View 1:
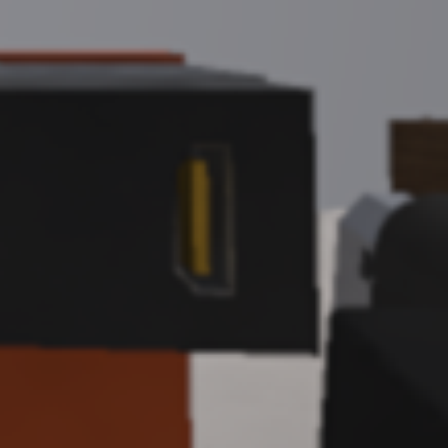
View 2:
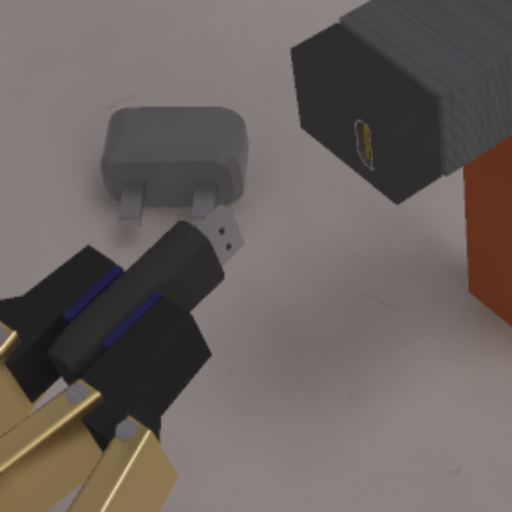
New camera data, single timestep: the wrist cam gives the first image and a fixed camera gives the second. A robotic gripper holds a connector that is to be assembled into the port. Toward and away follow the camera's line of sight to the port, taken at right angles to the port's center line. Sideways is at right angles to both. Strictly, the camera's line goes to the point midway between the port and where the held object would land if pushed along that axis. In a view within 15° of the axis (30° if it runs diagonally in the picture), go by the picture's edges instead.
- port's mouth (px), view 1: (202, 218)

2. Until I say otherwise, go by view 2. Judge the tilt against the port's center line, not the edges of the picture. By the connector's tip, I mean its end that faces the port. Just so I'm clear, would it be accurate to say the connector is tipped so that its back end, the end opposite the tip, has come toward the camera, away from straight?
No
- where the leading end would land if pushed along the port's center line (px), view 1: (205, 206)

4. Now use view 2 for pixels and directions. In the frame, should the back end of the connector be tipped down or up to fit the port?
up
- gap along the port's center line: 39 mm
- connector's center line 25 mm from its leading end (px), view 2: (152, 297)

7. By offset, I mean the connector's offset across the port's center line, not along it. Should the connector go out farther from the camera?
Yes
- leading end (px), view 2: (231, 221)
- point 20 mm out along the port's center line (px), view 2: (297, 184)
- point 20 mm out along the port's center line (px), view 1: (269, 254)
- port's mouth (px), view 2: (363, 143)
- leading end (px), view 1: (362, 284)
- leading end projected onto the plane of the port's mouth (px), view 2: (364, 140)
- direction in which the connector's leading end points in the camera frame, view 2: [0.58, -0.68, 0.45]
